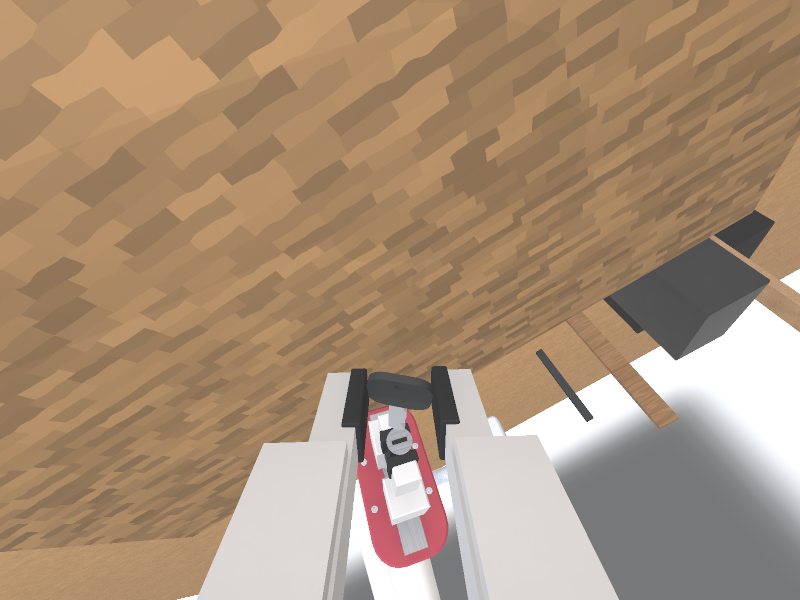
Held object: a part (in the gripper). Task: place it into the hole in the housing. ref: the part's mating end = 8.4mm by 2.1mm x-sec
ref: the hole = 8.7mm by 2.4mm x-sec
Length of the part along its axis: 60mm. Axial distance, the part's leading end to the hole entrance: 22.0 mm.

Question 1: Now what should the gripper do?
Roll the part 27° counterclockwise, as seen from its tail end. Shift the part 1.7 mm right and 0.9 mm down in the image. Then push it straight in.

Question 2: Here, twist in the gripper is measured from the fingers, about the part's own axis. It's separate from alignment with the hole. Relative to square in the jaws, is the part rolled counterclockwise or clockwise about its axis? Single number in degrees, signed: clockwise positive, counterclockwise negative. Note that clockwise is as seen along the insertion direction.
12

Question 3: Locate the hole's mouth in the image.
[399, 440]

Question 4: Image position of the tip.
[397, 427]

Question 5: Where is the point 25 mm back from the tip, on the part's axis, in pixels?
[398, 410]

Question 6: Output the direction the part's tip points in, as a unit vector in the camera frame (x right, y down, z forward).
[-0.03, 0.59, 0.81]

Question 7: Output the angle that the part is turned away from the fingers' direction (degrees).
60

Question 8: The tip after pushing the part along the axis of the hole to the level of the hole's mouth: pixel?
[396, 439]

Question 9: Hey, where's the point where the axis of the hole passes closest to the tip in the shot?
[400, 429]
